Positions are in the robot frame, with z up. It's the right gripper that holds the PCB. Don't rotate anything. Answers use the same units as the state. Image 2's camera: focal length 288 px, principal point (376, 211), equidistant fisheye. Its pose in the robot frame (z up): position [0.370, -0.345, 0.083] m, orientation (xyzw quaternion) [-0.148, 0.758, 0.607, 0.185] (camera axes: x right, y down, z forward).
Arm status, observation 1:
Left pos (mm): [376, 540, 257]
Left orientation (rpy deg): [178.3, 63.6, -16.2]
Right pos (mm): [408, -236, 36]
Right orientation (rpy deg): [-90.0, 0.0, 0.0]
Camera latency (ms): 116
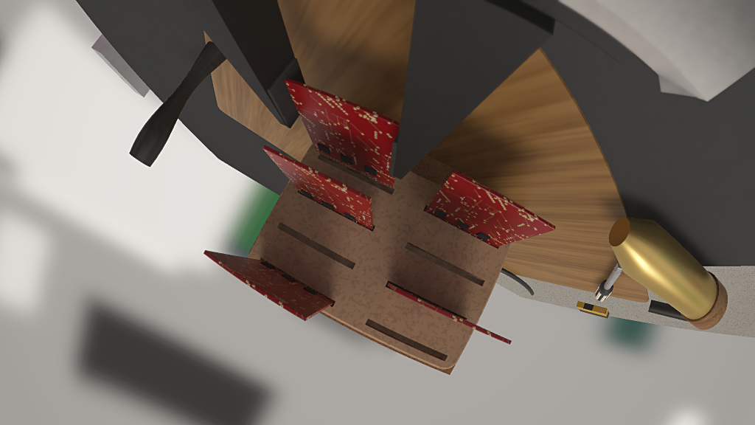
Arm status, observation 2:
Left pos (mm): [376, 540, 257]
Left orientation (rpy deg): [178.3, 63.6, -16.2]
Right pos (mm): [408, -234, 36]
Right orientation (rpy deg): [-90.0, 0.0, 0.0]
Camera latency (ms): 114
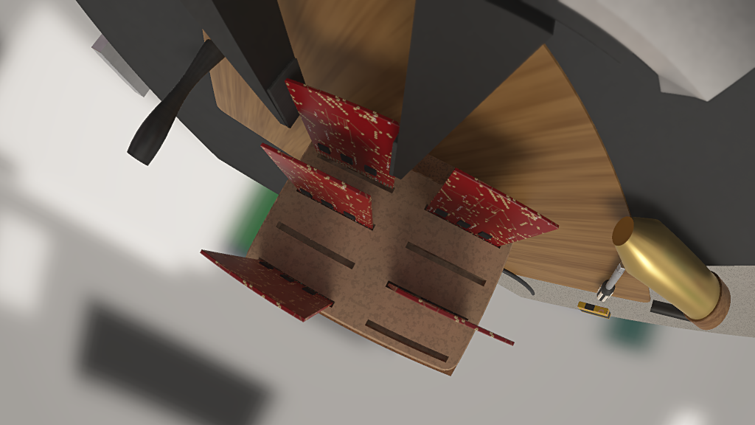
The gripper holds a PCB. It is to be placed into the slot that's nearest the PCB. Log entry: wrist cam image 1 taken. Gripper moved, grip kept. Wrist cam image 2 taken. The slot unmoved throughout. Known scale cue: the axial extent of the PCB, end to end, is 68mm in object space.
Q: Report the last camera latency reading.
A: 114 ms
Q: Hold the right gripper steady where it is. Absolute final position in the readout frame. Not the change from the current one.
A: [408, -234, 36]
